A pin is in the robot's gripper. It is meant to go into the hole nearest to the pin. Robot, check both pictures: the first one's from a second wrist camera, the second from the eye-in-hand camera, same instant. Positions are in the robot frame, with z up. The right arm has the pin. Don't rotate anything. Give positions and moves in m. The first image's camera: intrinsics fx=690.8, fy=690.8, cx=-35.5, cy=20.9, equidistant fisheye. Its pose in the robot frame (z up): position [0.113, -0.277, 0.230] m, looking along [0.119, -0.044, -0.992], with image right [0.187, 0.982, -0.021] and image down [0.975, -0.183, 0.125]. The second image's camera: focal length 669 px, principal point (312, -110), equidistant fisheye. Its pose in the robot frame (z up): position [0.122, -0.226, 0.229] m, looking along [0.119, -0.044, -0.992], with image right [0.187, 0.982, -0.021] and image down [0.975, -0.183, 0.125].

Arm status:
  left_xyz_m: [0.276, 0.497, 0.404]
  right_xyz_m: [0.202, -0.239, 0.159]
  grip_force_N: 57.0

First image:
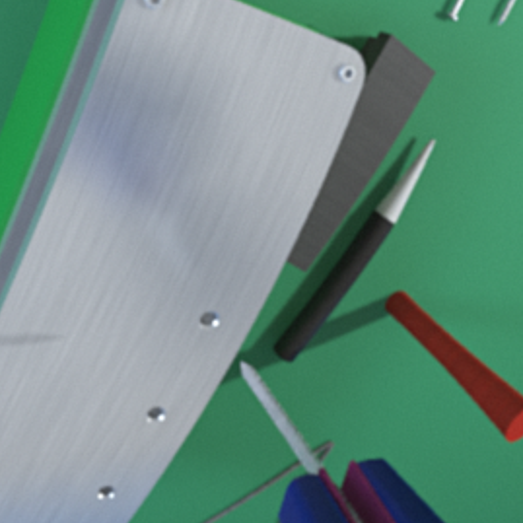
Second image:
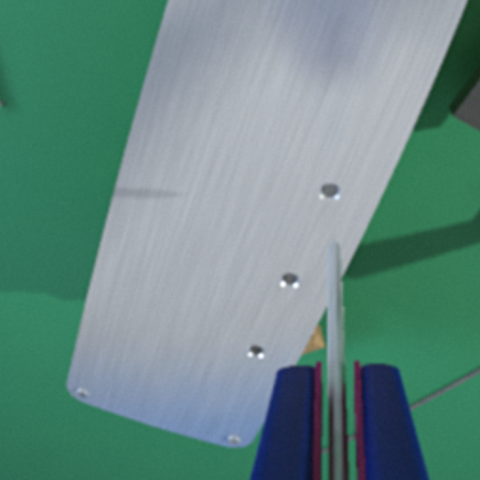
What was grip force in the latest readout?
57.0 N
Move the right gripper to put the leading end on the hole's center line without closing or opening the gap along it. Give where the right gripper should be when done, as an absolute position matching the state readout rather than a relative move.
[0.204, -0.240, 0.159]
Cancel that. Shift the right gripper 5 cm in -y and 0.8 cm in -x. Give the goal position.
[0.194, -0.289, 0.159]
